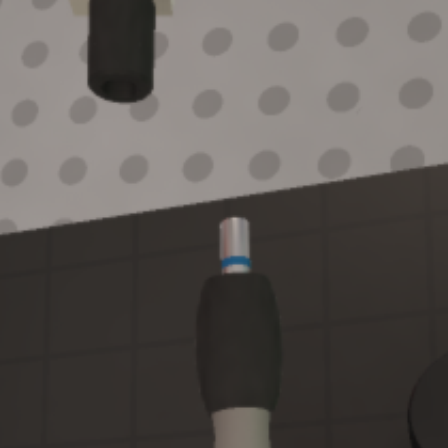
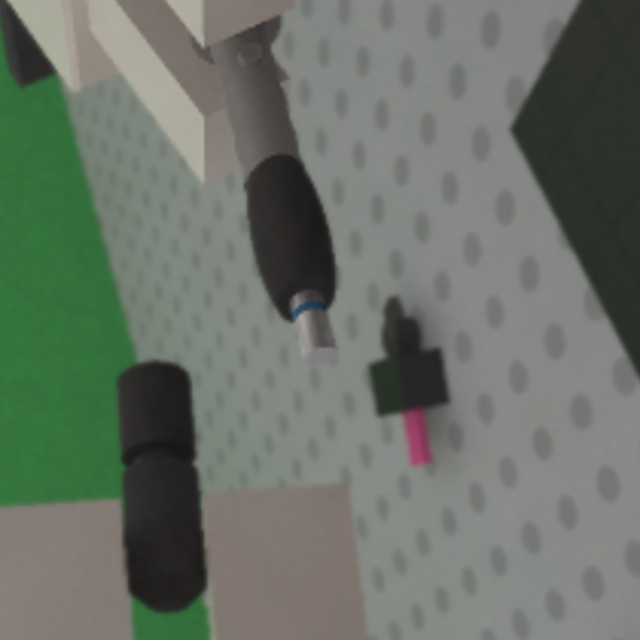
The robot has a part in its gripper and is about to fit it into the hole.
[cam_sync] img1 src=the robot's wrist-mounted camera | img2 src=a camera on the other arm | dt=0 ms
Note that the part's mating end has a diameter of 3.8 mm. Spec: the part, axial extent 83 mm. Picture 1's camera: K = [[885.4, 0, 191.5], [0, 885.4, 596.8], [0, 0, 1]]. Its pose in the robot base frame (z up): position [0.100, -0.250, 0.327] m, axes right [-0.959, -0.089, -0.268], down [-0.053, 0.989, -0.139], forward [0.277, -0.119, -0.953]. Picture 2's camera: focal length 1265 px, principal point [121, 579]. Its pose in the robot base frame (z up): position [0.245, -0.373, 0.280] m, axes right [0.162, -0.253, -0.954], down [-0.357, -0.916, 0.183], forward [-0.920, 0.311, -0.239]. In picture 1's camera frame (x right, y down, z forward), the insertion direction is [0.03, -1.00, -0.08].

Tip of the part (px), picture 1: [234, 223]
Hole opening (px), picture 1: [120, 89]
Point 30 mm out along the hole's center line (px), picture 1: [113, 362]
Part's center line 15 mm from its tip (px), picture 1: [238, 336]
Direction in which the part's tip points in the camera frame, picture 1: [-0.03, -1.00, 0.02]
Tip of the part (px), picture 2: [321, 356]
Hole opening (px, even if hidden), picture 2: [153, 377]
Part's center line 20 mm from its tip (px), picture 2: [284, 215]
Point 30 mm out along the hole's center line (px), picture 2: [136, 131]
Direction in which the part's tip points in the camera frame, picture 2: [0.15, 0.89, -0.42]
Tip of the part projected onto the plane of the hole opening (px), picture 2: [329, 423]
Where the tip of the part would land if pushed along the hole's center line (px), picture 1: [236, 159]
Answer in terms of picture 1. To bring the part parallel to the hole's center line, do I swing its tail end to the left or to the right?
Left
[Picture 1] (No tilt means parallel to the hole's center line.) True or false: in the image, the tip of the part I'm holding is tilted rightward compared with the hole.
False
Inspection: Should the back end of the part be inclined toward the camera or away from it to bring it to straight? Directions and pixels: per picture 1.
The back end should be inclined 6° away from the camera.
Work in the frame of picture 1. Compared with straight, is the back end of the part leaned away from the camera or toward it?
Toward the camera
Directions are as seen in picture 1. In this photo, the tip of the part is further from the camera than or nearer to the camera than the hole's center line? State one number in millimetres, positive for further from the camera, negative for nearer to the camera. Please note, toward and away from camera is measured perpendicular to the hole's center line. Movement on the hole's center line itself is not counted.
17
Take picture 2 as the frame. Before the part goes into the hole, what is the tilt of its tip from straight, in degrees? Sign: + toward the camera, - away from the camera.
+4°
